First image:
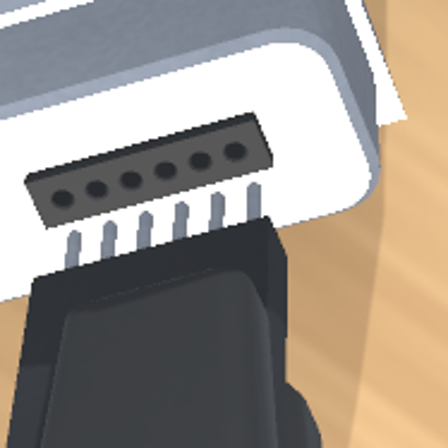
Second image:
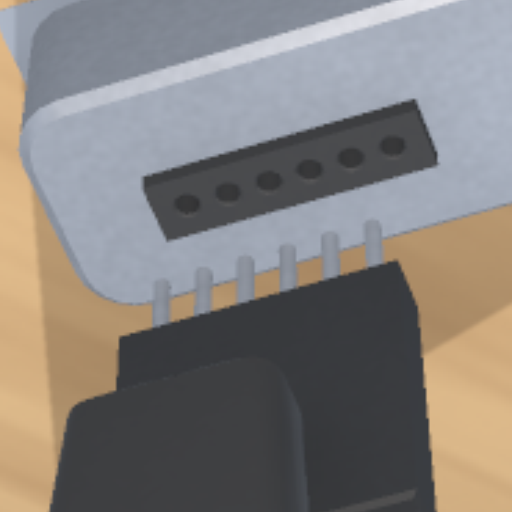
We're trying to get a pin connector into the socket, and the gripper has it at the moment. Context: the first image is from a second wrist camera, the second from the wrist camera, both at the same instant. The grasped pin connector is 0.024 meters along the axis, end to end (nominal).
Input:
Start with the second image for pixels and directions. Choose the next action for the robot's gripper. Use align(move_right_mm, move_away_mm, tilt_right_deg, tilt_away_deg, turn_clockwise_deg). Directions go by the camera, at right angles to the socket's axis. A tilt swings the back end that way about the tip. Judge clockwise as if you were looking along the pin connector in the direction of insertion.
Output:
align(1.4, -1.3, -1, -1, 0)
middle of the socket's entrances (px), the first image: (148,176)
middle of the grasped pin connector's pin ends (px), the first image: (163,212)
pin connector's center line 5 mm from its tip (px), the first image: (159,259)
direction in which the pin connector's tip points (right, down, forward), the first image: [0.07, -0.48, 0.88]
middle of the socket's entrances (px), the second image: (289,177)
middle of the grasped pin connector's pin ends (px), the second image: (266,256)
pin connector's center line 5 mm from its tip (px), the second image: (267,312)
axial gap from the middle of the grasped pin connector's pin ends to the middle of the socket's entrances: 5.8 mm
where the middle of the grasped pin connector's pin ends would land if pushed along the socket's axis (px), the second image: (266,195)
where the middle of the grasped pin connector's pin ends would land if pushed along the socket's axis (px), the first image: (167,160)
